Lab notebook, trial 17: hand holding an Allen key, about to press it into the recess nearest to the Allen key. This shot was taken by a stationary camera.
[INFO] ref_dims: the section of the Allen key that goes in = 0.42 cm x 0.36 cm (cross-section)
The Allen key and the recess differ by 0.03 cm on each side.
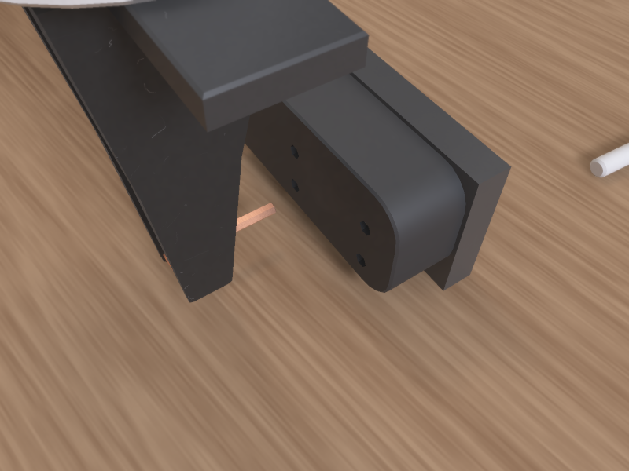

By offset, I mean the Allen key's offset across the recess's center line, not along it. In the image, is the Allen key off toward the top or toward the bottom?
Bottom
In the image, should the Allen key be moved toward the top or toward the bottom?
Top
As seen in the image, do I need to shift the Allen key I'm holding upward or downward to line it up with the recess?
upward
